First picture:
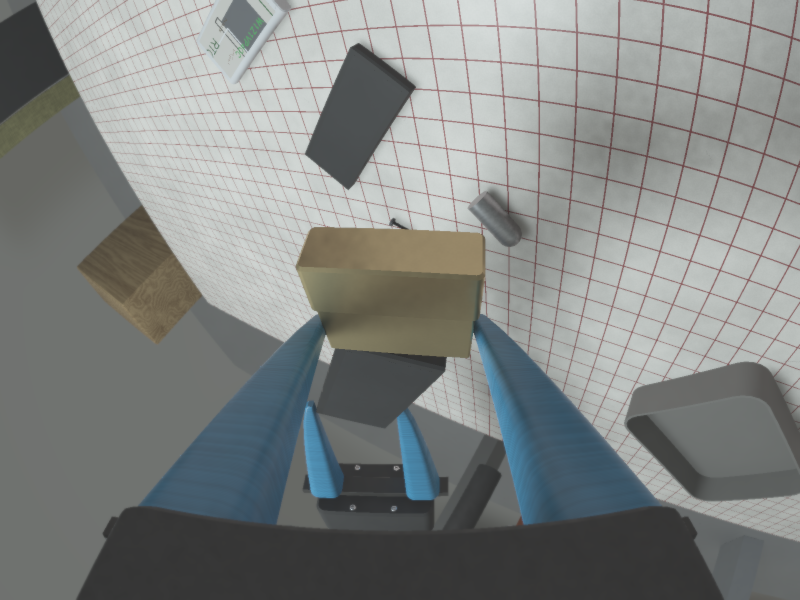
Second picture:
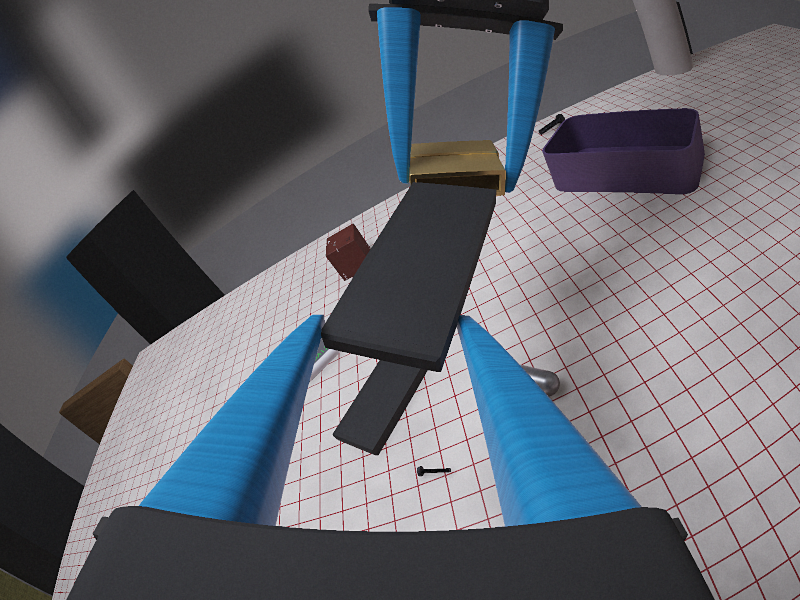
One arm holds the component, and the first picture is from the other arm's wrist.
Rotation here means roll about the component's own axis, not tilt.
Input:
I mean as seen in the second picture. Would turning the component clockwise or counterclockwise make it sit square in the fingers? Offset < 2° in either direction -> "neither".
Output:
clockwise
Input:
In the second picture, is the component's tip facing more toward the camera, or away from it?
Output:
away
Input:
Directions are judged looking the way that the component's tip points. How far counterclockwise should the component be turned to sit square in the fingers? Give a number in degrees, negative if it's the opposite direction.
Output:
-8.0
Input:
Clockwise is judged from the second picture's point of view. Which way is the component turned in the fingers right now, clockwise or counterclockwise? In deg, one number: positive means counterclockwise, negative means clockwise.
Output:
+8.0
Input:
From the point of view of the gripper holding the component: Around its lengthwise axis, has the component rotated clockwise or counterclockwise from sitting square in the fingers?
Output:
counterclockwise
